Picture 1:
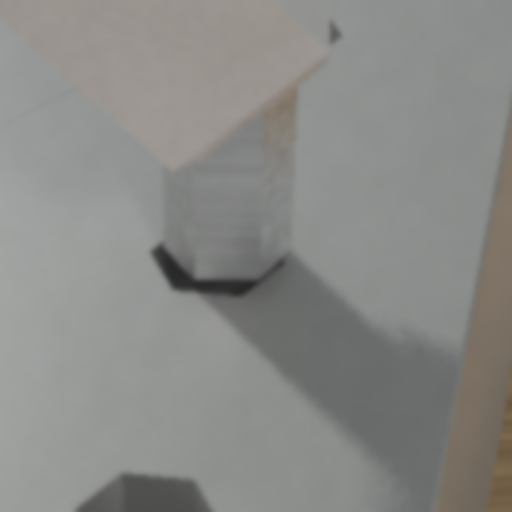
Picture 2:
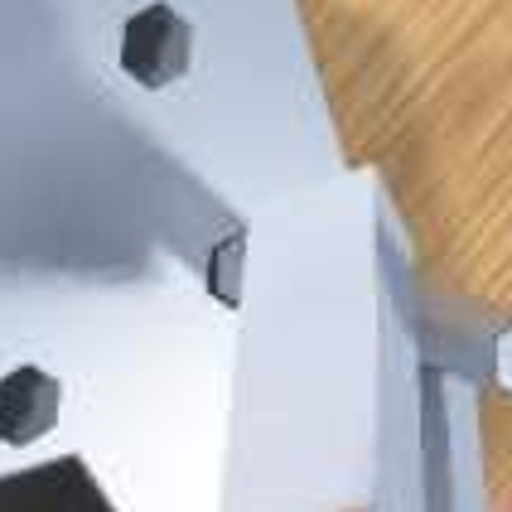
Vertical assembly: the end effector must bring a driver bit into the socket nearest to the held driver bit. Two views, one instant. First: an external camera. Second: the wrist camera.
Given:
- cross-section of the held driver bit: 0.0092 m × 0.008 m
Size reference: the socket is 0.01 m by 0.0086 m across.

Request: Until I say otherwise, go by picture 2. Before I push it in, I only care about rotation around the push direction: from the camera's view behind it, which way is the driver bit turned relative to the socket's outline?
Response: Counterclockwise
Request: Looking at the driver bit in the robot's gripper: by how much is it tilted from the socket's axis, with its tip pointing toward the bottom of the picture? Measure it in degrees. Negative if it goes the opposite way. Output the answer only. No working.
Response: 2
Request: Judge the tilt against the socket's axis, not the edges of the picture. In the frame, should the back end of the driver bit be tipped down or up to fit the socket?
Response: down
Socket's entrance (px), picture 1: [217, 257]
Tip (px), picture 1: [227, 253]
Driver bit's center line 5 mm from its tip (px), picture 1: [228, 194]
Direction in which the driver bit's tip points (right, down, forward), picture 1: [0.05, 0.72, 0.70]
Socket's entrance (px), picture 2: [238, 270]
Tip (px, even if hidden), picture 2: [243, 266]
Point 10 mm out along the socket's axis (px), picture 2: [288, 289]
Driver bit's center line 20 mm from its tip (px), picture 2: [347, 299]
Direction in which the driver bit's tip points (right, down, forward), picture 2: [-0.62, -0.19, 0.76]
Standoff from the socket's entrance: 0.3 mm
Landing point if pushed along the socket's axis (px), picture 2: [242, 266]
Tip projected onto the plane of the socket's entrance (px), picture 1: [227, 256]
